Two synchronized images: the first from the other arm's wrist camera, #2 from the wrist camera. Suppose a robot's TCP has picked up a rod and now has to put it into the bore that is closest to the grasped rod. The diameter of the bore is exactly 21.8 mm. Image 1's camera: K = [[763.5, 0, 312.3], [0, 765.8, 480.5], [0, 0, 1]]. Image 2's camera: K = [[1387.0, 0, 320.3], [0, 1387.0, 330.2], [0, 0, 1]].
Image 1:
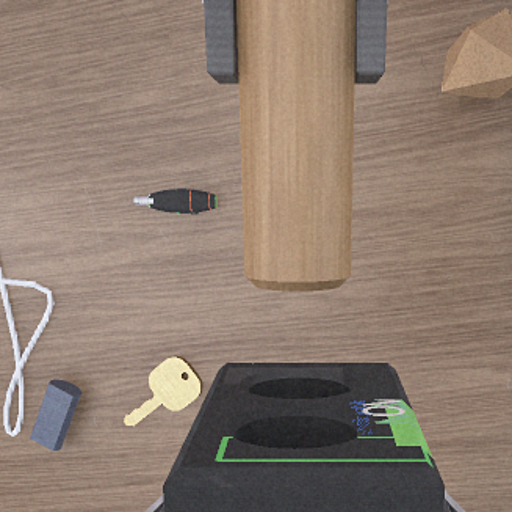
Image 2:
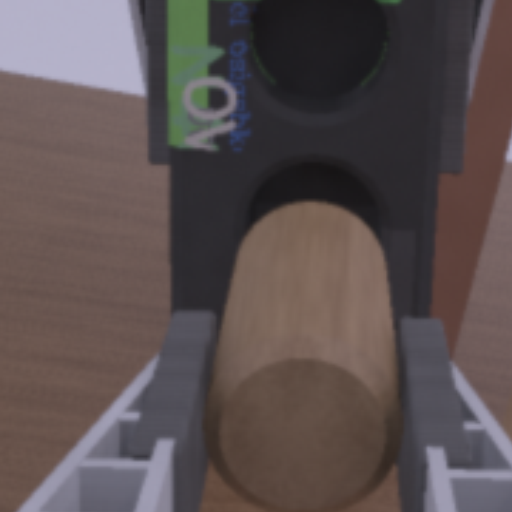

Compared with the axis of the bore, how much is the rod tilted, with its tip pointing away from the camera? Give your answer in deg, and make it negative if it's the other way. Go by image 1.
0
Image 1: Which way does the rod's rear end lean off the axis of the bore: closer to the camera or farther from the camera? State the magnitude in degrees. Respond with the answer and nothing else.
0 degrees
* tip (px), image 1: [298, 285]
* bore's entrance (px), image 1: [298, 382]
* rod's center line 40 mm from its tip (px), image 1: [296, 60]
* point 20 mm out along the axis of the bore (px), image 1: [298, 286]
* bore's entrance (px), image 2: [312, 232]
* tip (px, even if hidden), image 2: [310, 271]
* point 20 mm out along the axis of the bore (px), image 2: [310, 270]
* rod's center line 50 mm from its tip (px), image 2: [303, 408]
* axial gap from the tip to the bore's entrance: 20.2 mm
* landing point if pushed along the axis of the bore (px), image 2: [312, 232]
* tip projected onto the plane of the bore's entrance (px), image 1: [298, 382]
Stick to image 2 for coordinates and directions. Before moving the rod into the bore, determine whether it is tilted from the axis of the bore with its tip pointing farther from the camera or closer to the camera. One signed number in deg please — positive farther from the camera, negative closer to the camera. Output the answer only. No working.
0
